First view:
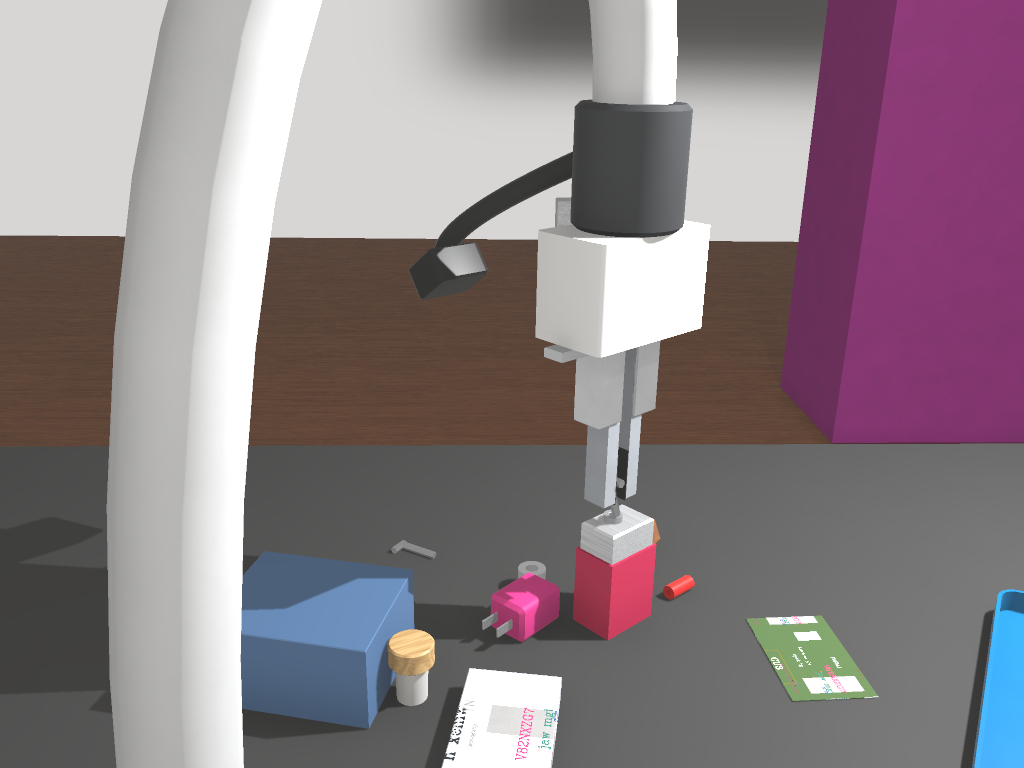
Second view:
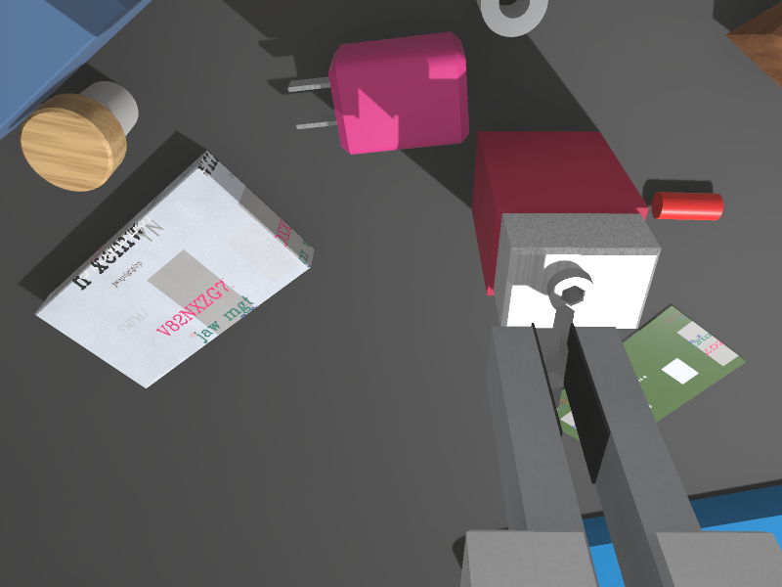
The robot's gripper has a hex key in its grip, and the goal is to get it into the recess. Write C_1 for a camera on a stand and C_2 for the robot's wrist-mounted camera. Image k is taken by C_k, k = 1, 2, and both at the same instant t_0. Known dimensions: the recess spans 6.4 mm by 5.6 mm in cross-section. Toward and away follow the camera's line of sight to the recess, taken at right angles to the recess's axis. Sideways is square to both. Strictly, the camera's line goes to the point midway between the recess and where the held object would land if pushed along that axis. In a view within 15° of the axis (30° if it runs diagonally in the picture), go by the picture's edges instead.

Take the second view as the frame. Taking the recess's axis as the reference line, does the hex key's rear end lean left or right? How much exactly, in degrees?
16° left

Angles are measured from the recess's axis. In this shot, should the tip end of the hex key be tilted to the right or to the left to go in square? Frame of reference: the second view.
It should be tilted to the left.

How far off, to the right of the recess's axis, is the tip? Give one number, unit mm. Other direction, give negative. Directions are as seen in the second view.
-3

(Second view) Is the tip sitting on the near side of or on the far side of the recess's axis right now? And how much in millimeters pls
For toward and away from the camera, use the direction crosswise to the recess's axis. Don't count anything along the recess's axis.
3 mm to the far side

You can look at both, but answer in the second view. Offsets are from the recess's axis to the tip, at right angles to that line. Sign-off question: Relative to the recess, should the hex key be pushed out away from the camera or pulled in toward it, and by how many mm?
In toward the camera, 3 mm

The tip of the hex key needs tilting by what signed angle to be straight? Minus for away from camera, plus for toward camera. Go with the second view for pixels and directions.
+7°

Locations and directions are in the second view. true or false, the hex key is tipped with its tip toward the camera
false
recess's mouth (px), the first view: (613, 514)
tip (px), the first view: (616, 514)
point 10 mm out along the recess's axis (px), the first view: (613, 500)
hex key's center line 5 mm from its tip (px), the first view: (615, 509)
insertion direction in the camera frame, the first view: [-0.02, 0.94, 0.34]
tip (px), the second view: (564, 312)
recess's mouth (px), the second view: (572, 295)
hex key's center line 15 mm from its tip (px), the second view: (558, 347)
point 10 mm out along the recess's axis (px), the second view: (581, 319)
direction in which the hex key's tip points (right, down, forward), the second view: [0.31, -0.56, 0.77]
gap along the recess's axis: 2 mm
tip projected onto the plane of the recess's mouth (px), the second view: (563, 308)
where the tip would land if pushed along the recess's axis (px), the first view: (616, 517)
